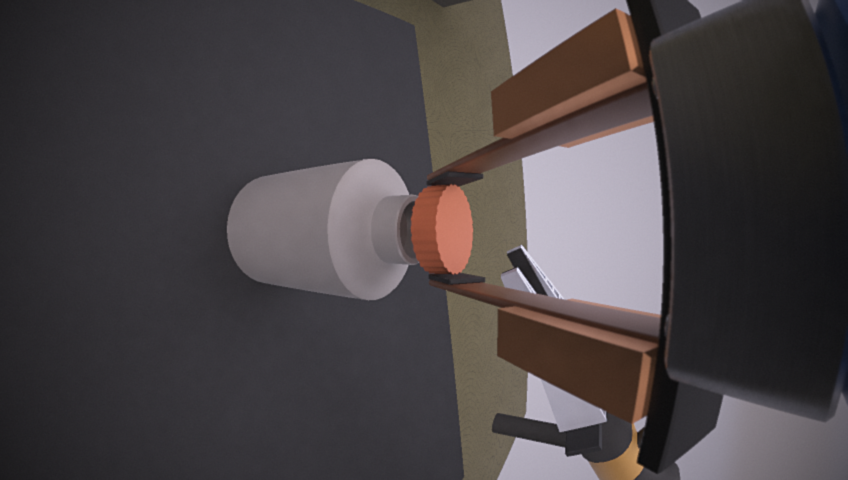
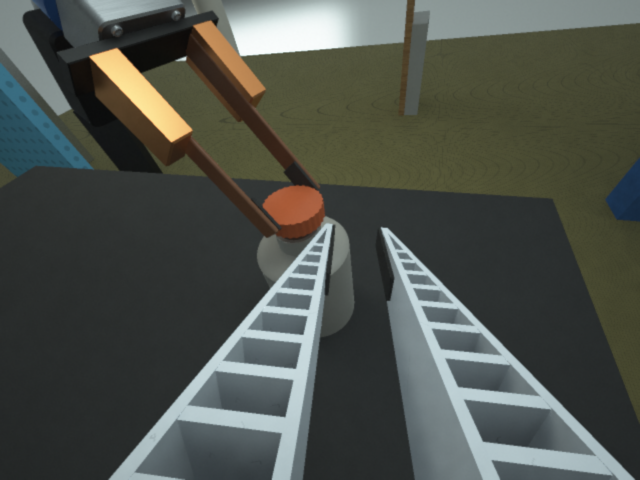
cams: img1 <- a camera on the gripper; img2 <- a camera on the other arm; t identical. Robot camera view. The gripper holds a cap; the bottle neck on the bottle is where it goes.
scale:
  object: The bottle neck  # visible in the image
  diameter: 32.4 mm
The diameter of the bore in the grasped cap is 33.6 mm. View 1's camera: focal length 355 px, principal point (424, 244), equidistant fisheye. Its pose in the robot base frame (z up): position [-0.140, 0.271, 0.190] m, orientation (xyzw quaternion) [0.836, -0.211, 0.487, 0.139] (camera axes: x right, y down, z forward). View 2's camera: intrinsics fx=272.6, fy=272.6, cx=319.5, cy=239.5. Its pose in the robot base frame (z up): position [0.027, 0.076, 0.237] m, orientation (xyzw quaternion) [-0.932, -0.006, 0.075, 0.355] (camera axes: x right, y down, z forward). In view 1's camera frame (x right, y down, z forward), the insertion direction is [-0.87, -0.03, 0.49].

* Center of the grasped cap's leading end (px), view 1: (433, 229)
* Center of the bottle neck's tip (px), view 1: (415, 229)
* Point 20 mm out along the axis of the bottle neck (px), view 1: (455, 230)
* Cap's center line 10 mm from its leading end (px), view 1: (453, 229)
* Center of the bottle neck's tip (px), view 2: (296, 225)
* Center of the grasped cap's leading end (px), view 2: (295, 216)
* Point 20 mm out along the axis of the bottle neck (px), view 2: (290, 203)
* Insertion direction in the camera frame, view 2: [0.14, 0.66, 0.74]
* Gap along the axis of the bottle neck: 9 mm
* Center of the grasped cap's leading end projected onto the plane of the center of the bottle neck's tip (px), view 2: (298, 226)
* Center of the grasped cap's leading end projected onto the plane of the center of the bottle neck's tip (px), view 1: (416, 229)
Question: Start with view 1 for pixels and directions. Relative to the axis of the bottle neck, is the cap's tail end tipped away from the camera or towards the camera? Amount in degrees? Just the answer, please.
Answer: 0°
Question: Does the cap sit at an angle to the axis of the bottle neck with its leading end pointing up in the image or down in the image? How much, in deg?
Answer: Down, 2°
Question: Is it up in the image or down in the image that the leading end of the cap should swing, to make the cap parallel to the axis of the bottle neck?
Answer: Up
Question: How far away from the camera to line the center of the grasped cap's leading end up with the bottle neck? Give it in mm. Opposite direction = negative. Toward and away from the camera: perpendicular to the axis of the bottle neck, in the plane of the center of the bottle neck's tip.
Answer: -1
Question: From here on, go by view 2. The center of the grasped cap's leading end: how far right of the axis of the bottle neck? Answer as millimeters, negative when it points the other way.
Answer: 1
